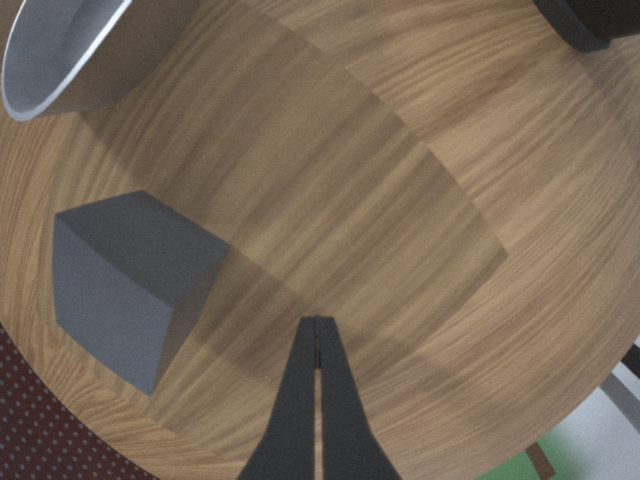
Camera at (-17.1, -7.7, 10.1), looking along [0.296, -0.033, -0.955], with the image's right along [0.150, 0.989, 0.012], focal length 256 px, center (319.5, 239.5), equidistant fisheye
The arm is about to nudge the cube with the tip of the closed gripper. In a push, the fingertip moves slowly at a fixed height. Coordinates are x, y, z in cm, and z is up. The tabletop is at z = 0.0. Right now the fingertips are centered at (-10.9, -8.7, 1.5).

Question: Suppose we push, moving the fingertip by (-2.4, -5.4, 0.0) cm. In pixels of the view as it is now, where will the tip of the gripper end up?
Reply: (183, 288)

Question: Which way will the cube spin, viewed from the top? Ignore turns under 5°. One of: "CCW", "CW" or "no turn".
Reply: no turn
